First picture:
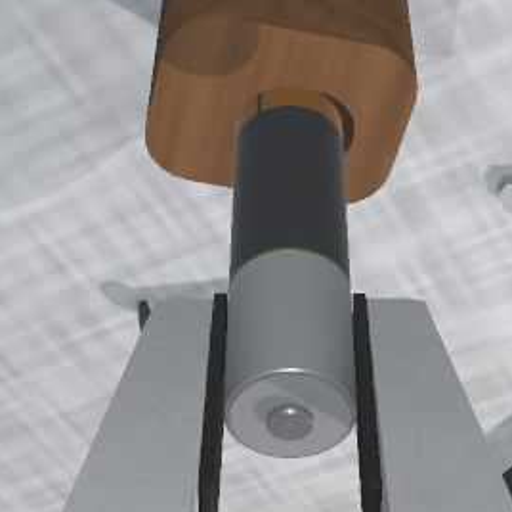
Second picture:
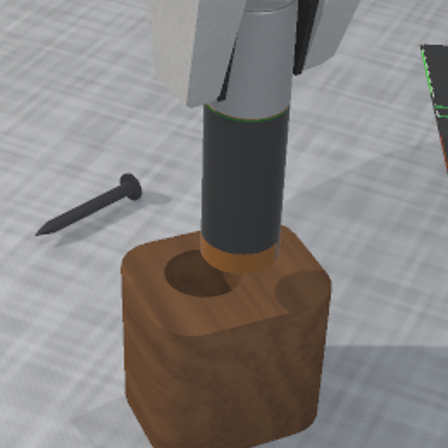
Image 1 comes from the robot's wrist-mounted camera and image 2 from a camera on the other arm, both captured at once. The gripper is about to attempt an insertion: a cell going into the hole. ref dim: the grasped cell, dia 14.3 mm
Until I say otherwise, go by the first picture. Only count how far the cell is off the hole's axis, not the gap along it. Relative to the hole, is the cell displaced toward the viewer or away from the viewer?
Toward the viewer
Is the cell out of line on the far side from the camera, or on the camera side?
On the camera side, 8 mm.
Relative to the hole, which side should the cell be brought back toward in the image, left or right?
Right
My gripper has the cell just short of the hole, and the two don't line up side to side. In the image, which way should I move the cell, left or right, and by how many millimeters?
Right, 2 mm
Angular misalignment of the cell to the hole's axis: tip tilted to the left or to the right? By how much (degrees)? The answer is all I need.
0°
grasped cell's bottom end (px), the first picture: [289, 126]
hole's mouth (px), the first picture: [303, 131]
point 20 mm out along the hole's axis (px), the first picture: [304, 225]
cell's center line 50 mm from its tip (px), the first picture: [290, 417]
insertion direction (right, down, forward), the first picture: [0.00, -0.60, 0.80]
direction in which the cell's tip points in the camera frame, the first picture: [0.00, -0.60, 0.80]
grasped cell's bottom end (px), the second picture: [239, 251]
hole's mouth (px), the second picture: [203, 272]
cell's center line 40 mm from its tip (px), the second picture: [249, 50]
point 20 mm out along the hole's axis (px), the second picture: [205, 184]
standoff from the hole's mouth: 9 mm
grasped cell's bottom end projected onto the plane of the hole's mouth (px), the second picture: [237, 290]
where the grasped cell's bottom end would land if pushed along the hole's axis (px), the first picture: [289, 86]
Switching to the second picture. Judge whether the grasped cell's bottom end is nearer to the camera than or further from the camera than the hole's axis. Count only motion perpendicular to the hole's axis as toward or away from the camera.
nearer
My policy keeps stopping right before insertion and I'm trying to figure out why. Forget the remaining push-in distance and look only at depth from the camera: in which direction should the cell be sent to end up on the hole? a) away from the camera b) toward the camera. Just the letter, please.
a
